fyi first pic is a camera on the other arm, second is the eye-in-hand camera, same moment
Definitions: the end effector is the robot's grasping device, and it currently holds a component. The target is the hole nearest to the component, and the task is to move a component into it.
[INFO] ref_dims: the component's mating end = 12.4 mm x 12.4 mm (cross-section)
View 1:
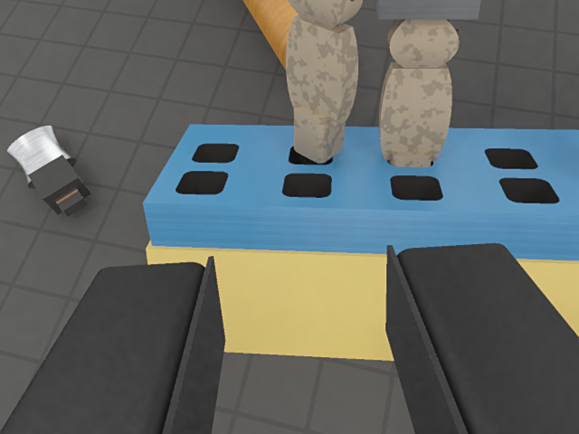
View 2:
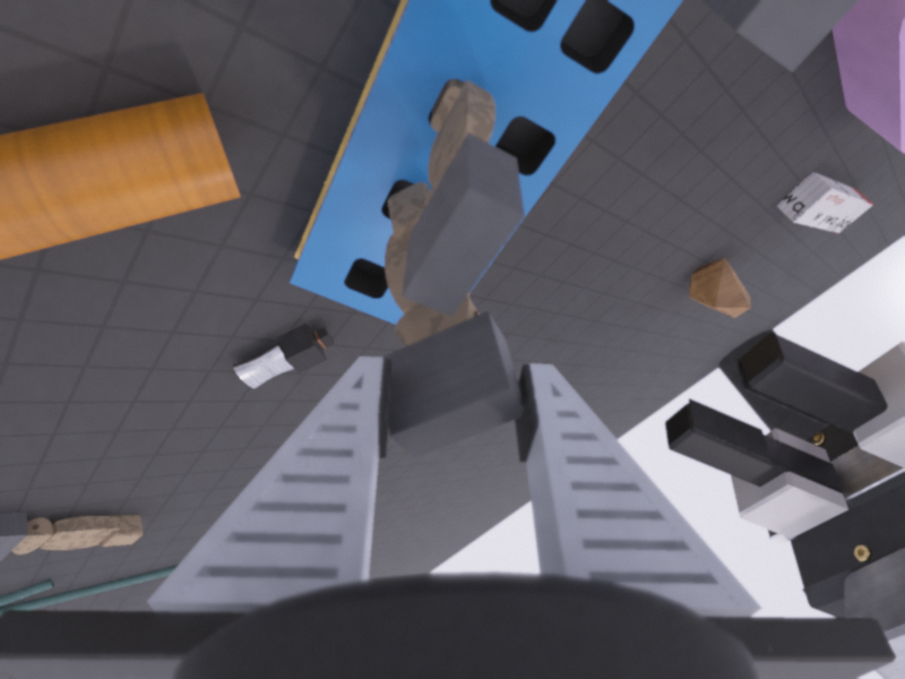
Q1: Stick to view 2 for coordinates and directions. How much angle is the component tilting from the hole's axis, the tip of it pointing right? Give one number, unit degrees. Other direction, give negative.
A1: -10.6
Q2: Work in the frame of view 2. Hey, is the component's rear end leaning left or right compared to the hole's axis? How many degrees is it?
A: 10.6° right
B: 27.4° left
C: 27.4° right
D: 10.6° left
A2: A
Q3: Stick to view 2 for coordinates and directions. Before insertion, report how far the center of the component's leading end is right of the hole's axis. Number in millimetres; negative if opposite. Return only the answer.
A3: 1.4
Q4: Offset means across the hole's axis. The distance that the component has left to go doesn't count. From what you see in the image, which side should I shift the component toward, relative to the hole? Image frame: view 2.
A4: The left
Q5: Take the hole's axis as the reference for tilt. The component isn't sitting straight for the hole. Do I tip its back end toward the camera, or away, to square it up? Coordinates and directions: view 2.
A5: Toward
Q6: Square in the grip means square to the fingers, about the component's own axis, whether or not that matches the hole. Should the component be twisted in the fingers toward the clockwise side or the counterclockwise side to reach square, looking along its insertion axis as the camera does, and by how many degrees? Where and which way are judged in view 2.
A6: the clockwise side, 29.2 degrees
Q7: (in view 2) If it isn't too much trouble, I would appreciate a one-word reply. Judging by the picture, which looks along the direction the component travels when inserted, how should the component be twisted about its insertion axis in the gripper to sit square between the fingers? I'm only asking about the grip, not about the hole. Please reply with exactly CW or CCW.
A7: CW
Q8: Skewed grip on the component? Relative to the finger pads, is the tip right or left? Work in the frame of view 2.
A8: left
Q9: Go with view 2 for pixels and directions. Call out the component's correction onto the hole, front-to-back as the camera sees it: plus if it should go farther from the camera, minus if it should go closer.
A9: +2.1 mm
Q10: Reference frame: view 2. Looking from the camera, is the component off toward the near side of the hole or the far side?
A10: Near side
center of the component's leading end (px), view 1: (318,148)
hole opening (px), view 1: (311,154)
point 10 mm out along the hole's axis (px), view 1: (310,125)
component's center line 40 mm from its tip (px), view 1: (322,27)
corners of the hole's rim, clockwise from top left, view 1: (291,144), (333,145), (332,165), (287,164)
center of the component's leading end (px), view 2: (414,204)
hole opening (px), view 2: (409,205)
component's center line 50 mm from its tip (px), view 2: (440,329)
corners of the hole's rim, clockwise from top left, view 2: (397,175), (441,197), (420,233), (377,214)
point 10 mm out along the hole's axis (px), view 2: (407,224)
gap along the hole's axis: 2.4 mm
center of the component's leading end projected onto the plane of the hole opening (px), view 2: (415,200)
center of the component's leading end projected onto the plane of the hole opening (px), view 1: (318,155)
